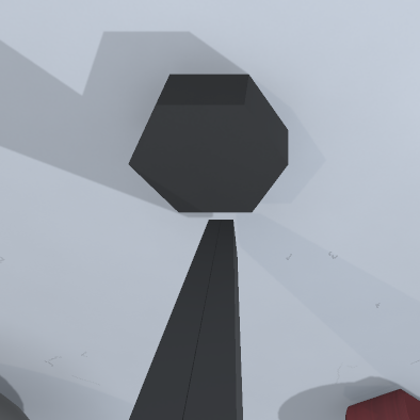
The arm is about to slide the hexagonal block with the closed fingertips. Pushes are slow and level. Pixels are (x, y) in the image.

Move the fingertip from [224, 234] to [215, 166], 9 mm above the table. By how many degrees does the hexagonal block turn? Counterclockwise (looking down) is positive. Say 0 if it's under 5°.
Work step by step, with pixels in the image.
In the image, it goes mostly up.
The center of mass is at [212, 146].
The push's line passes through the center of mass.
Pushing up, through the center of mass, slides it with almost no turn.
Answer: 0
